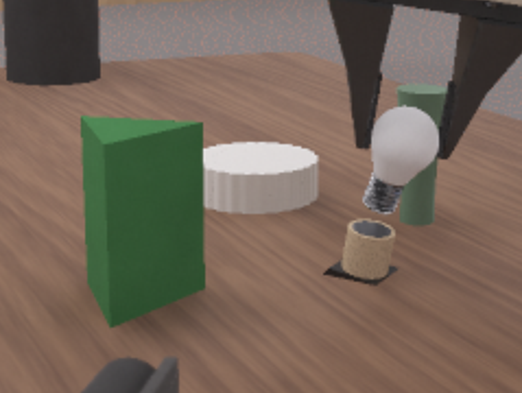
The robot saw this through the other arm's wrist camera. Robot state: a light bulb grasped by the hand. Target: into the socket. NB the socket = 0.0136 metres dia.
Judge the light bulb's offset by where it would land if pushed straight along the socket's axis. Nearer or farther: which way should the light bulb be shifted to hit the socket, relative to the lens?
Nearer
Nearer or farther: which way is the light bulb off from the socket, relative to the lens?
Farther
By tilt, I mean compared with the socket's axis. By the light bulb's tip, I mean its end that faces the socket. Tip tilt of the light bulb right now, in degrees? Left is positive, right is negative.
+11°
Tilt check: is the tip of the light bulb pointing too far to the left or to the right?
left
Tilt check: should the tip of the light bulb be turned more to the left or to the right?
right
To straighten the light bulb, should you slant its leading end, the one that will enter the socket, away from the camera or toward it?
toward
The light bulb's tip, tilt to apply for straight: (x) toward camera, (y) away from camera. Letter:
x
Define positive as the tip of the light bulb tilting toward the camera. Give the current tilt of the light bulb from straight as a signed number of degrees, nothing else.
-5
